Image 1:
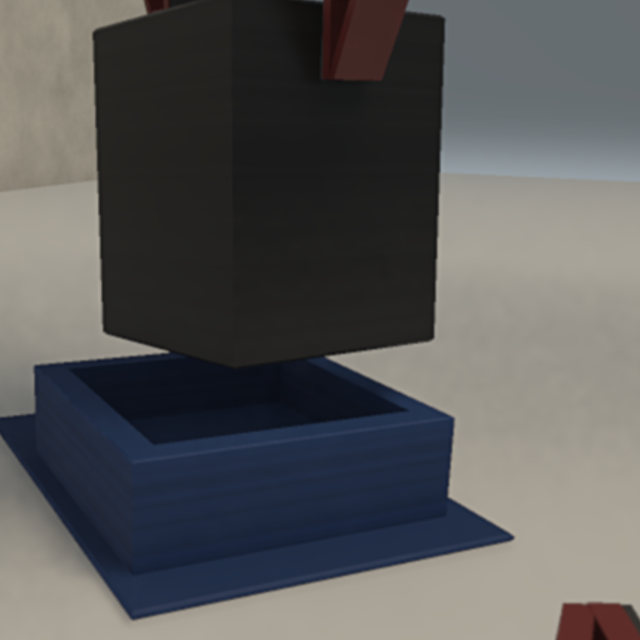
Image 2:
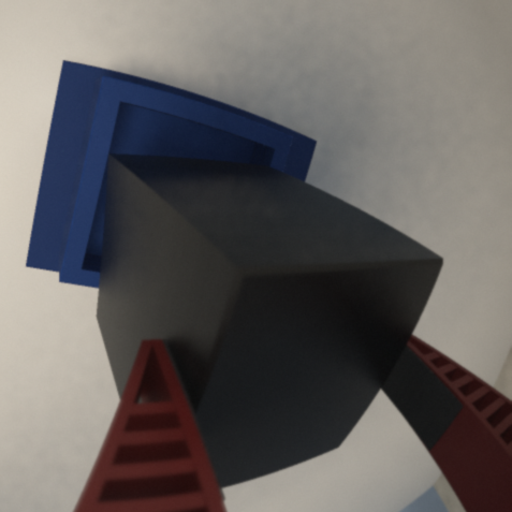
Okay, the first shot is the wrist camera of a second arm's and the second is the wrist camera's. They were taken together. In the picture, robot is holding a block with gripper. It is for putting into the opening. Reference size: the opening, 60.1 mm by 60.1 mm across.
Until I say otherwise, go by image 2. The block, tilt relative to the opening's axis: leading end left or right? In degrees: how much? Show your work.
Leading end at (183, 241)
50 mm back along its center line: (265, 334)
If it were straight, that would be at (252, 333)
The difference has a component of 13.9 px right
At about 3.76 px/mm, that's 13.9 / 3.76 = 3.7 mm
Its tail end leans asin(3.7 / 50) = 4° that way, so its leading end points left
=> Left, 4°

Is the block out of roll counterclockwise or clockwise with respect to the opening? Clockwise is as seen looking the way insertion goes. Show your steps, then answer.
Across its leading end, its midline runs from (170, 309) to (195, 160)
Matched to the opening, that would run from (159, 309) to (208, 162)
So it's rolled about 10° counterclockwise
=> Counterclockwise

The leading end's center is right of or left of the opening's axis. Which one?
Left

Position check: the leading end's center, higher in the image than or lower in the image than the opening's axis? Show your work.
Leading end at (183, 241), opening at (182, 207)
Gap along the axis ≈ 11.6 mm
Pushed straight in, it lands at (173, 228)
Its miss has a component of 21.4 px down in the image
Scale that way ≈ 2.69 px/mm
Offset = 21.4 / 2.69 = 8.0 mm
=> Lower

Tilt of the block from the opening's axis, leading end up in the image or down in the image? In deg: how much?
Up, 1°

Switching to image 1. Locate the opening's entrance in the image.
(228, 388)

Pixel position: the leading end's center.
(263, 338)

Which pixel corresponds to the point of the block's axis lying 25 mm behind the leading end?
(263, 230)

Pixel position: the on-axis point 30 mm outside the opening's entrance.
(231, 261)

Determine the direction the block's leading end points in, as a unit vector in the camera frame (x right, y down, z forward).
[0.01, 0.98, 0.20]

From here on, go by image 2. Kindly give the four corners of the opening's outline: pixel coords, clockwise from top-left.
(119, 101), (275, 149), (224, 292), (81, 269)

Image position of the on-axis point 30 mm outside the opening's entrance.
(216, 240)

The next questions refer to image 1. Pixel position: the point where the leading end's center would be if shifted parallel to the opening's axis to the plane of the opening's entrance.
(261, 386)
